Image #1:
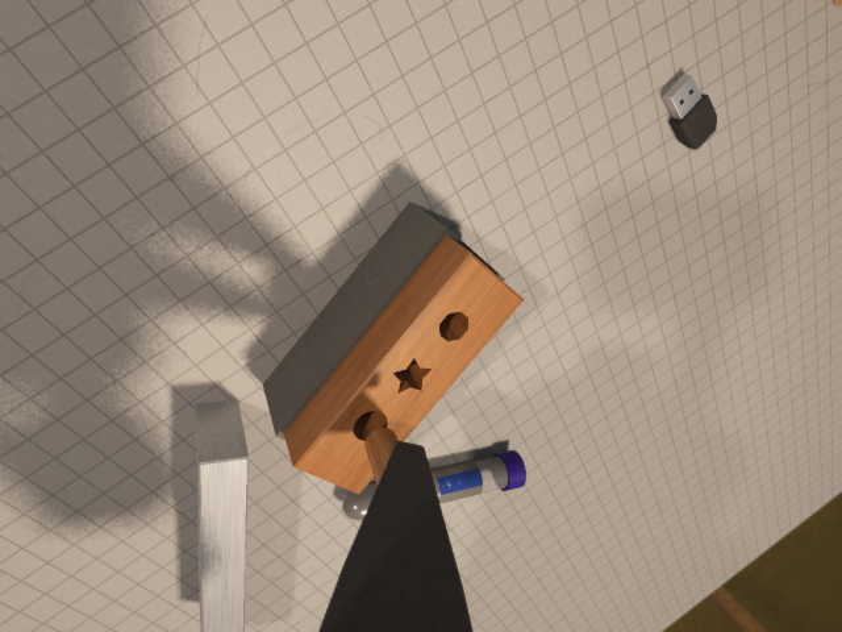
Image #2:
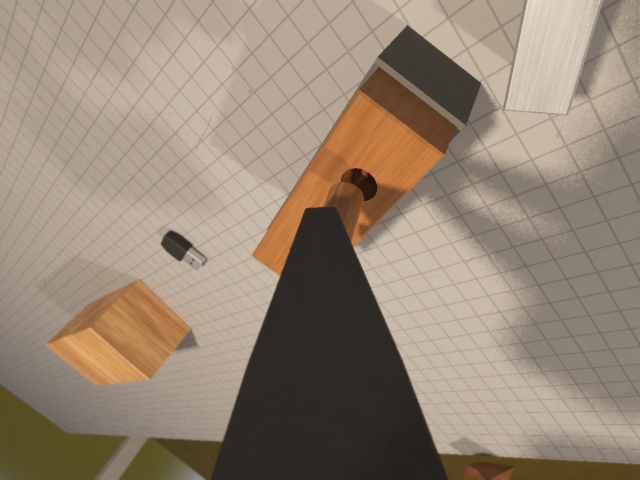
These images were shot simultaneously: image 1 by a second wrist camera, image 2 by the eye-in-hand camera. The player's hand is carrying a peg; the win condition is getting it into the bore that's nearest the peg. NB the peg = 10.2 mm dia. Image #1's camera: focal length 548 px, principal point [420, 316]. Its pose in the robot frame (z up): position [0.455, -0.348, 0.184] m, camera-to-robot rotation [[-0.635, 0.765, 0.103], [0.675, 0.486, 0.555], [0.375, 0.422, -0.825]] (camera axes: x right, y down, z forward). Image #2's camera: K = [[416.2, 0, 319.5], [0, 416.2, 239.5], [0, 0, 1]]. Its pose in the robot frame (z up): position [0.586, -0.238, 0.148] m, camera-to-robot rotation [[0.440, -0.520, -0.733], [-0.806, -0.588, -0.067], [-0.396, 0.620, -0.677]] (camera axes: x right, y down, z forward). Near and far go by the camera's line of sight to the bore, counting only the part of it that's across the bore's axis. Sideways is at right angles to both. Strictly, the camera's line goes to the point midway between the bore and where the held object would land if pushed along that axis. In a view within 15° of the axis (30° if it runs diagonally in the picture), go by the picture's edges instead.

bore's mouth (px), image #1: [370, 426]
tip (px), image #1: [381, 442]
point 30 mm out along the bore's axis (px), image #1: [403, 491]
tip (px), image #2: [346, 196]
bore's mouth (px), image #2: [358, 185]
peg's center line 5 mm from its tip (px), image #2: [342, 208]
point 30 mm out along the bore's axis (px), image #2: [318, 249]
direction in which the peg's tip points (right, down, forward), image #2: [0.26, -0.71, 0.65]
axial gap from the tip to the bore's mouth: 7.6 mm
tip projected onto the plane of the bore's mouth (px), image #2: [355, 182]
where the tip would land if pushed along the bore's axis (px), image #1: [373, 427]
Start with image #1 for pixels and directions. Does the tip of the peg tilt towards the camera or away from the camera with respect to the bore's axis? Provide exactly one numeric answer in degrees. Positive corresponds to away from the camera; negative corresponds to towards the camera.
8.8
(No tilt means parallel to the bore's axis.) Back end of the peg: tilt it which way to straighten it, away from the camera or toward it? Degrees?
Away from the camera, 8.8°
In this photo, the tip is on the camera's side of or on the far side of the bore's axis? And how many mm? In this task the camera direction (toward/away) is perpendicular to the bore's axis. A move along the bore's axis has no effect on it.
1.2 mm to the far side
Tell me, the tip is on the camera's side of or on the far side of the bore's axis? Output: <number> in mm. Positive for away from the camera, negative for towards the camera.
1.2
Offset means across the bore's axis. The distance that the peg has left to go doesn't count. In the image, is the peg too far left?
No
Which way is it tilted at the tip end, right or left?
right
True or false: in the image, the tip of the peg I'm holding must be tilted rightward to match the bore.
False
